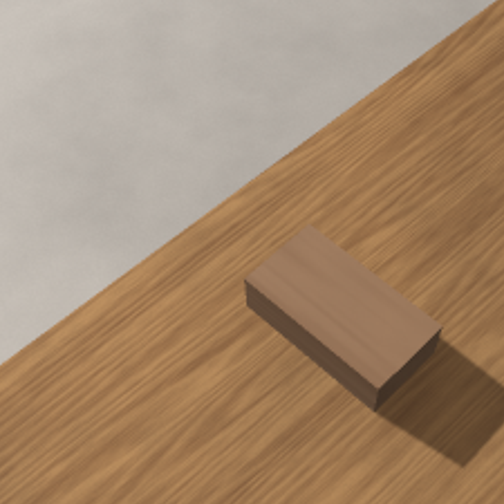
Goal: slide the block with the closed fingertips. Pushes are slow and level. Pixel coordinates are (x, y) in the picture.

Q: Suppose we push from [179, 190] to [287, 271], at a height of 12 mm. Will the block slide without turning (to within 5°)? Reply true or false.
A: true

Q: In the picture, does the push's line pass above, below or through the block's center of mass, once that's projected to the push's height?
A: Through it

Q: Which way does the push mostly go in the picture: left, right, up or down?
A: right
